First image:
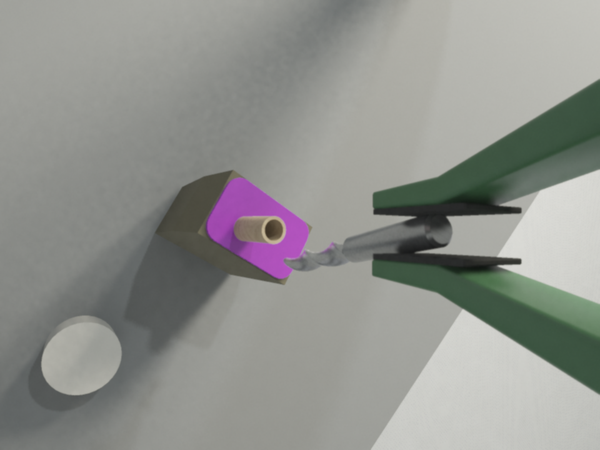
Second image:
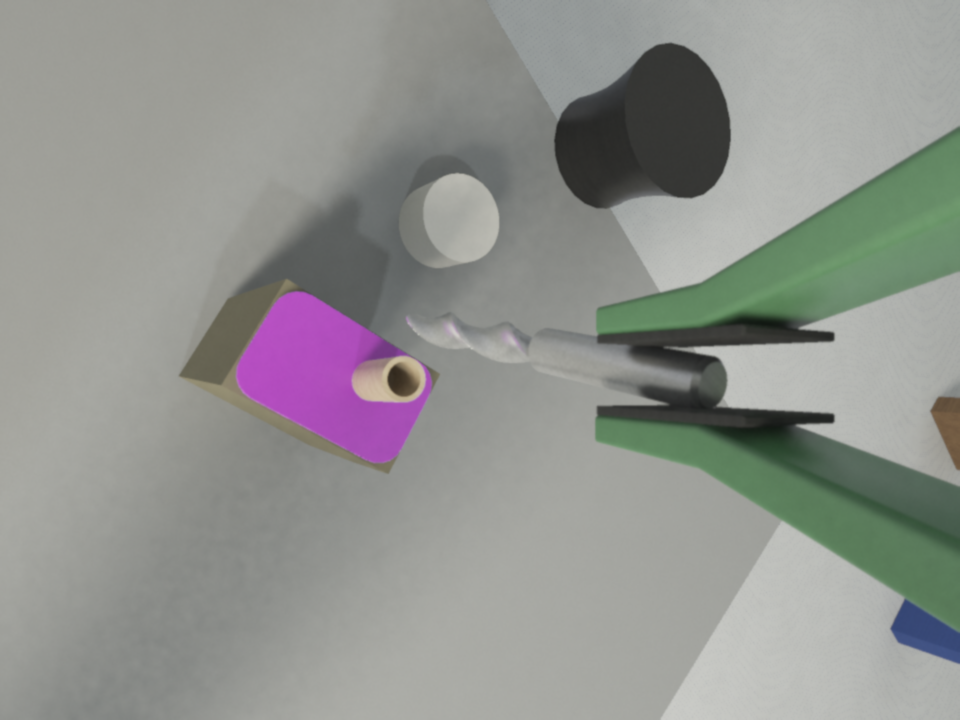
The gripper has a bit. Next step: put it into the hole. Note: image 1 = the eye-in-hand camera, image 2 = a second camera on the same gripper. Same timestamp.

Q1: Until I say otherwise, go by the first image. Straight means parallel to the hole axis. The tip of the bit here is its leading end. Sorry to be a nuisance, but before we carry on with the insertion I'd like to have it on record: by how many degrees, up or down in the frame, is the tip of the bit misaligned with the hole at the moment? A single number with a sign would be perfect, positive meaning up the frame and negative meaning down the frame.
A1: -10°

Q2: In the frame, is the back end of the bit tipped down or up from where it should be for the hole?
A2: up

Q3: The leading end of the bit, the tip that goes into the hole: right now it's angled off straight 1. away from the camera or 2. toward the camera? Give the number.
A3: 1

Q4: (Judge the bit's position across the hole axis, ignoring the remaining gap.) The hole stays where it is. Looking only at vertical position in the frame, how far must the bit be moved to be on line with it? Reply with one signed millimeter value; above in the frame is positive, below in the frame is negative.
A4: +16 mm

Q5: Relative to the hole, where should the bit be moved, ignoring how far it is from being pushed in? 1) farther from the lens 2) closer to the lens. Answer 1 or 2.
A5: 2
